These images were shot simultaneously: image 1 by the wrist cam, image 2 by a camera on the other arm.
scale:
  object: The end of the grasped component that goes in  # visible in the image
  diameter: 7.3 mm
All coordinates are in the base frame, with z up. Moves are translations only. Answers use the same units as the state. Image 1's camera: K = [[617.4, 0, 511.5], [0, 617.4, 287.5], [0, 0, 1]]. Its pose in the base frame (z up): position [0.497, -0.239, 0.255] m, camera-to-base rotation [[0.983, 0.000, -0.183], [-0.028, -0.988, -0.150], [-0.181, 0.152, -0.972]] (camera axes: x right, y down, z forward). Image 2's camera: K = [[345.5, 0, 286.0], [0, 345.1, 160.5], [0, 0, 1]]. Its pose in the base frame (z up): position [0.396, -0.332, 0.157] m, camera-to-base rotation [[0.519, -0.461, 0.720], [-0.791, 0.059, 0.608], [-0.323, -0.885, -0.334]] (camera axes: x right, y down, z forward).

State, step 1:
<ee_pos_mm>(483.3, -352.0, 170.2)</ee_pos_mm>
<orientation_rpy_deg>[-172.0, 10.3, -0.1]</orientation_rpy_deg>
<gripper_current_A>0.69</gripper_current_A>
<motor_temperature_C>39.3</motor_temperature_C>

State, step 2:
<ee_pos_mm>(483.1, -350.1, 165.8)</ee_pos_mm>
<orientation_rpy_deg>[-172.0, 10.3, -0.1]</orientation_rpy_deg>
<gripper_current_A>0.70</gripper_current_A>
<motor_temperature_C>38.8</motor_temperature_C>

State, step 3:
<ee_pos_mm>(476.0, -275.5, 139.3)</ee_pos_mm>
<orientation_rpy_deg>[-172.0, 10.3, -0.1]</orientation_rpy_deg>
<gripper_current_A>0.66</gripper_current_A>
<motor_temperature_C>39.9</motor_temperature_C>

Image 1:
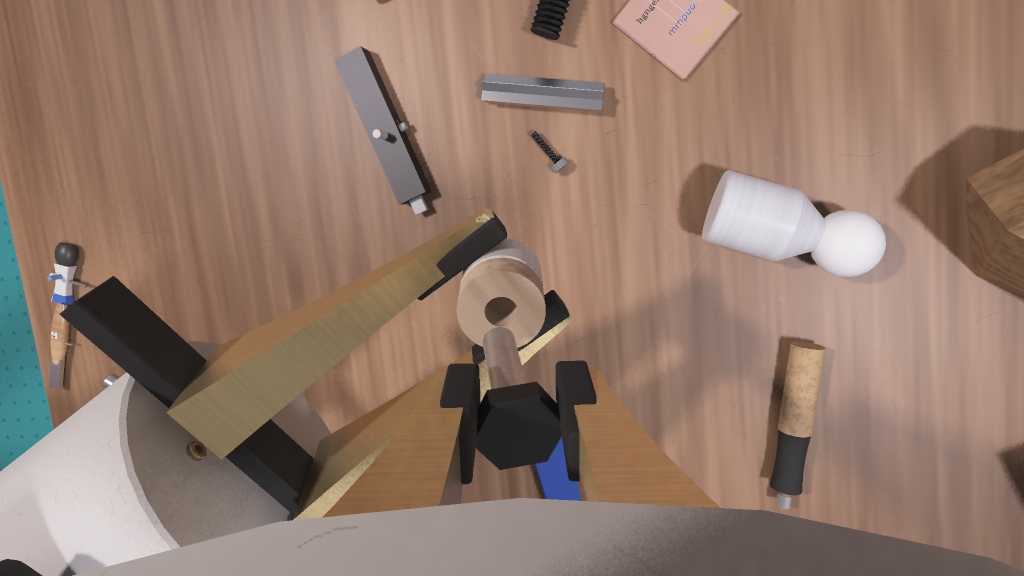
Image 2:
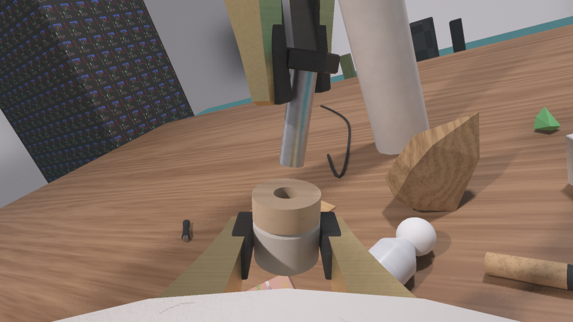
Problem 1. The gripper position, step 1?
(483.3, -352.0, 170.2)
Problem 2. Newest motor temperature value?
39.9 C
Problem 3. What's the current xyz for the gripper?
(476.0, -275.5, 139.3)
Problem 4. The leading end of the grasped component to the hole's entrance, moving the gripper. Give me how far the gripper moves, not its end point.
(-1.1, 4.8, -9.2)
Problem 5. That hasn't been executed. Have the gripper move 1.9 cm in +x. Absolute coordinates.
(495.0, -275.5, 139.3)
